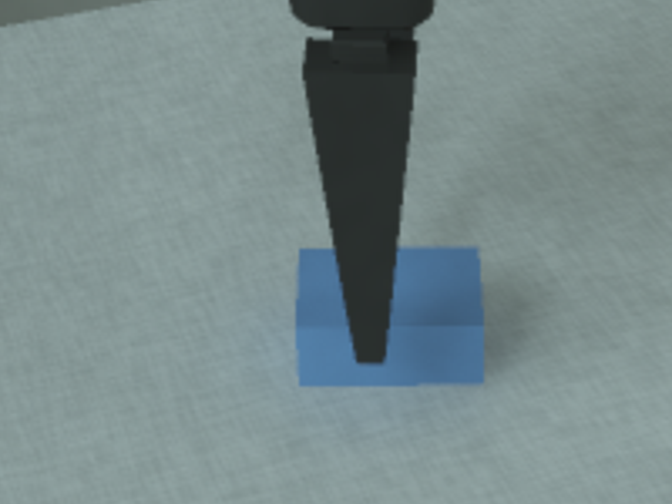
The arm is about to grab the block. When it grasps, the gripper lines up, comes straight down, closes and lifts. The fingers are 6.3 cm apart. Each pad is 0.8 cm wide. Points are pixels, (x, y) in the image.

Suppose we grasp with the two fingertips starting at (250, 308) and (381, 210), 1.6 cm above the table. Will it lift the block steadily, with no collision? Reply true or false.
false
